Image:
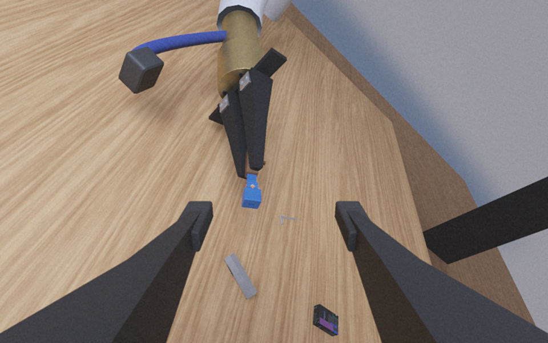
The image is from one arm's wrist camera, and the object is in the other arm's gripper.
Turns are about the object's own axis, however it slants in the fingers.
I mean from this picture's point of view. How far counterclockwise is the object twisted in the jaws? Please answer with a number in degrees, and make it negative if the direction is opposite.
22.5
